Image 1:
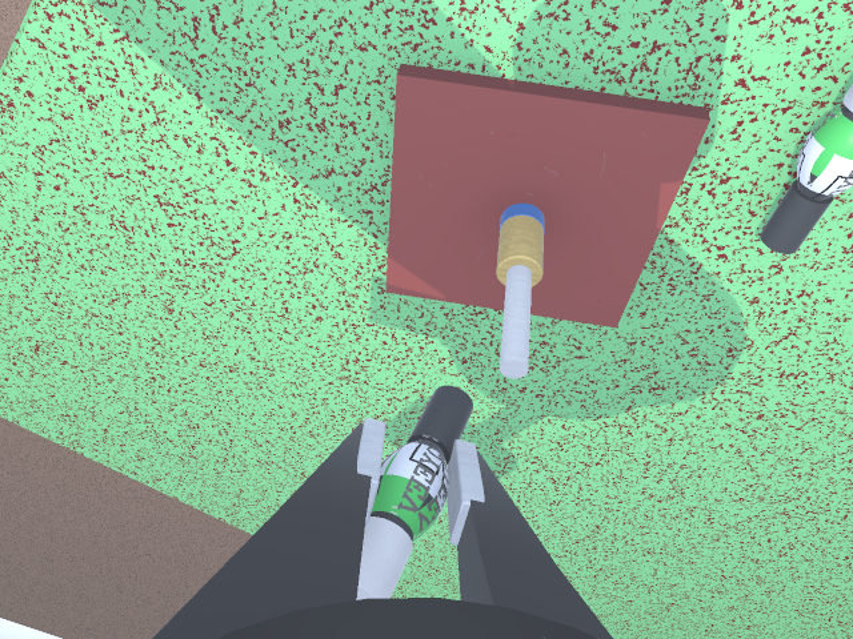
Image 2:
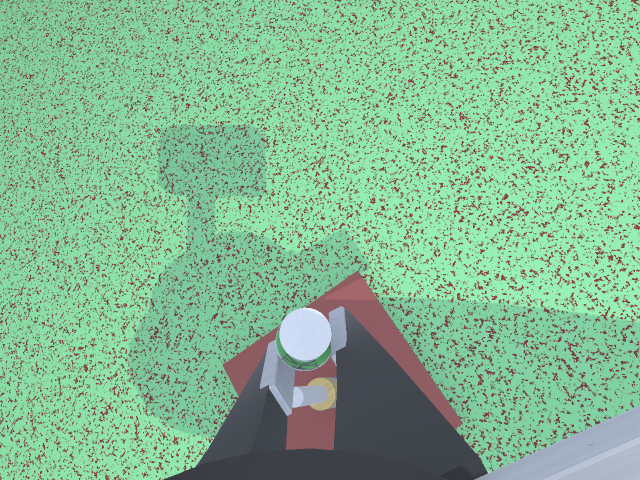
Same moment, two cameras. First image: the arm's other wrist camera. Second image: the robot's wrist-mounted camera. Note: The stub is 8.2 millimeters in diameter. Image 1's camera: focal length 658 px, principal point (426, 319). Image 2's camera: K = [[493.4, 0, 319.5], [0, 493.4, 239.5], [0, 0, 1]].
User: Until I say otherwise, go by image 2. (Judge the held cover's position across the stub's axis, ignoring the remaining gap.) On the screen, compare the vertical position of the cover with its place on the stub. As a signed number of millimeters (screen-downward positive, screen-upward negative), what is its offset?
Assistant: -20.3 mm

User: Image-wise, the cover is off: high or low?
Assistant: High

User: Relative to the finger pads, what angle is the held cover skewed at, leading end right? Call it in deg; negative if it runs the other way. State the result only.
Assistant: -15

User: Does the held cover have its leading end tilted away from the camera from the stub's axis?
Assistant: Yes

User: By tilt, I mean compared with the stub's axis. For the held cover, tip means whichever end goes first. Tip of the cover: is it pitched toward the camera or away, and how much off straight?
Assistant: Away, 17°

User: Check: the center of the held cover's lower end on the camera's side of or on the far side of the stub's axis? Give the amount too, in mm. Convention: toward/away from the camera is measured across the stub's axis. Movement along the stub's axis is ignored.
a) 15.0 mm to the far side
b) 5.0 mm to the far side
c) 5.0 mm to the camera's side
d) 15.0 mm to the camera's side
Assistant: c

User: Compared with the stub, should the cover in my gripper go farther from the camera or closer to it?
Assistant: It should go farther from the camera.

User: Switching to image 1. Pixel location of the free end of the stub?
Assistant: (513, 369)

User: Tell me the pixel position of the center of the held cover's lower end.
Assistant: (453, 401)

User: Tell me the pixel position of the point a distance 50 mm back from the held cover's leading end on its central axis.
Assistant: (386, 534)

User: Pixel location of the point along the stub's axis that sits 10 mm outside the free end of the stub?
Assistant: (512, 397)

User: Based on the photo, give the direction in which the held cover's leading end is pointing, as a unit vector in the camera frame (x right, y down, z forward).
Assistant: [0.35, -0.55, 0.75]

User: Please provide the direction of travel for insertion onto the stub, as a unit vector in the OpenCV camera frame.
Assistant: [0.13, -0.73, 0.67]

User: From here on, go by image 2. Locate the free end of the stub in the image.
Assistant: (294, 397)

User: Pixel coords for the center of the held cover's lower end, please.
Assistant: (304, 346)

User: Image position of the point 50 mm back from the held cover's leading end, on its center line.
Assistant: (305, 338)

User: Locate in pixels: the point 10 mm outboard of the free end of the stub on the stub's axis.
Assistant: (286, 398)

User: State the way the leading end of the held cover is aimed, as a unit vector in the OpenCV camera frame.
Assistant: [-0.03, 0.26, 0.97]

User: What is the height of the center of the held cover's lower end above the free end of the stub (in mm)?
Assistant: 4.5 mm

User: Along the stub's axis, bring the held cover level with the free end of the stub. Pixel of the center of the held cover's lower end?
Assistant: (307, 346)

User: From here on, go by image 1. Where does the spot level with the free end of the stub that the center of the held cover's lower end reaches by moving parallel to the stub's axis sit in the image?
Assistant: (454, 389)
